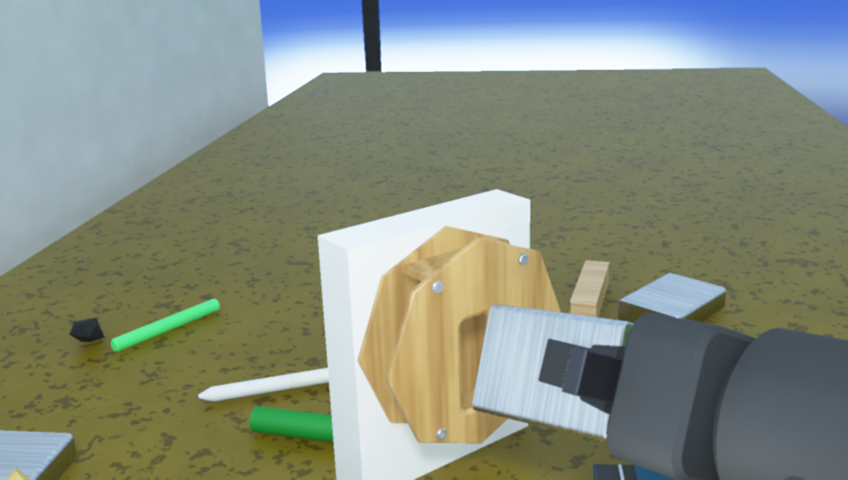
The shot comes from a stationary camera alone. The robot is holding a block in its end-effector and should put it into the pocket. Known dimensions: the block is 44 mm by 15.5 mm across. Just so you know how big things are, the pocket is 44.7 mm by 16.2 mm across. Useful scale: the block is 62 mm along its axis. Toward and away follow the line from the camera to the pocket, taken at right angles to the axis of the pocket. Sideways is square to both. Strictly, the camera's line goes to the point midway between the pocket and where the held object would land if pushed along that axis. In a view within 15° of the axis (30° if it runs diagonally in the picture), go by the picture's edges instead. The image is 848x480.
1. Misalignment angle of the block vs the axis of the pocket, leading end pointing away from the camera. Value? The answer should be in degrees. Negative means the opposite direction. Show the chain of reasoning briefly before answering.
Leading end at (490,357)
20 mm back along its center line: (531,365)
If it were straight, that would be at (524,375)
The difference has a component of 2.4 px away from the camera
At about 1.65 px/mm, that's 2.4 / 1.65 = 1.5 mm
Its back end leans asin(1.5 / 20) = 4° that way, so its leading end points toward the camera
Answer: -4
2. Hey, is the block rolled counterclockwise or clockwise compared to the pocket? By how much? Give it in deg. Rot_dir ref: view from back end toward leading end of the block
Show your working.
Across its leading end, its midline runs from (481,409) to (500,307)
Matched to the pocket, that would run from (496,405) to (485,309)
So it's rolled about 28° clockwise
Answer: Clockwise, 28°
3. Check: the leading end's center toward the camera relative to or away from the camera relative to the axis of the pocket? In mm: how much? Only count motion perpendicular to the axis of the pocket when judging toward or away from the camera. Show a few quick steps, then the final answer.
Leading end at (490,357), pocket at (476,363)
Gap along the axis ≈ 22.9 mm
Pushed straight in, it lands at (455,339)
Its miss has a component of 29.3 px toward the camera
Scale that way ≈ 1.59 px/mm
Offset = 29.3 / 1.59 = 18.4 mm
Answer: Toward, 18.4 mm
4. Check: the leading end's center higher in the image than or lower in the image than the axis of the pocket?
Higher
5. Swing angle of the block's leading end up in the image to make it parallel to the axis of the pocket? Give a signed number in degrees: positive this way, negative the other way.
14
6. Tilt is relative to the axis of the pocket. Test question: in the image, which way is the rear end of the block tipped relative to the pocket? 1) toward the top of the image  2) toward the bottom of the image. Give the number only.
1
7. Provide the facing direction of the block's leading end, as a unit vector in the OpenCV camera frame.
[-0.74, -0.06, 0.67]
